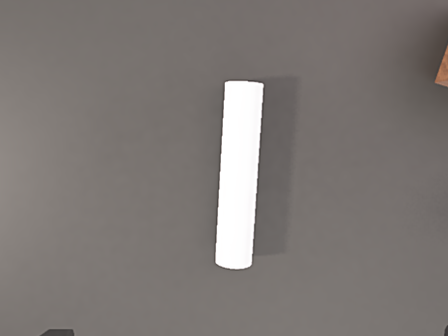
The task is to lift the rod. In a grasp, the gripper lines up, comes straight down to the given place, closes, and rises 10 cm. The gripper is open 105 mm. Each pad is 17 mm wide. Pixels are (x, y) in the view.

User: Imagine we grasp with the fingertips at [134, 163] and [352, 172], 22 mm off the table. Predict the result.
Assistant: The fingers miss it, and close on air.
